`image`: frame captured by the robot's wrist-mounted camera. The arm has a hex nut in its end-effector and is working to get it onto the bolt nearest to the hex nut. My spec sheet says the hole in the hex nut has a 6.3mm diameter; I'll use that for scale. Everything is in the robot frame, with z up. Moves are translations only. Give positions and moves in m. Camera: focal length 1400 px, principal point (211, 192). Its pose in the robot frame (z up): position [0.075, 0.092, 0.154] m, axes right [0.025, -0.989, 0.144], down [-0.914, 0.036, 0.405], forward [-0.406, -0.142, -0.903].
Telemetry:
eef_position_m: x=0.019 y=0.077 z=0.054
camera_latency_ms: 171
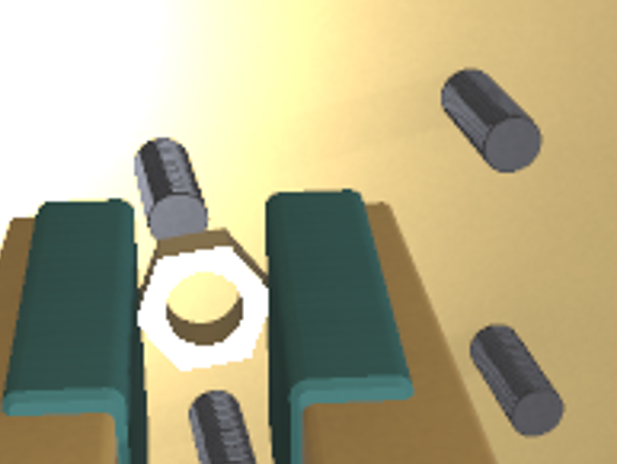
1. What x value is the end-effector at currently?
0.019 m
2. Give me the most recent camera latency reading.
171 ms
